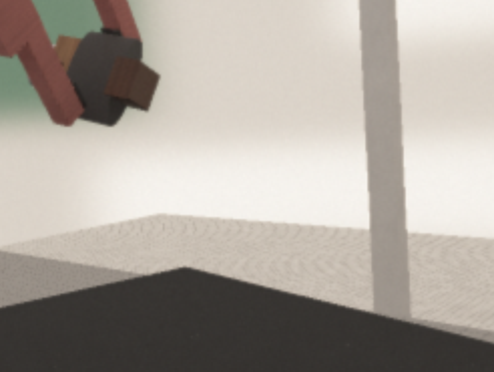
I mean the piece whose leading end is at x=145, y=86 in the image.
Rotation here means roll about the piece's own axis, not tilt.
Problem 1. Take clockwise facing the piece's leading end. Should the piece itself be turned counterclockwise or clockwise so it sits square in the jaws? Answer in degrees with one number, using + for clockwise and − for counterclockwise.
28

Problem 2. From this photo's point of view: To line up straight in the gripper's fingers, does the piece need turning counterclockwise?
no

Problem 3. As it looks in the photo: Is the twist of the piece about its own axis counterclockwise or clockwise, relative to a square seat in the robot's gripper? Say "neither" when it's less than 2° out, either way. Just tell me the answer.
counterclockwise

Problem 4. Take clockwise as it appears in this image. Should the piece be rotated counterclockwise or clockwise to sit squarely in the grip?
clockwise
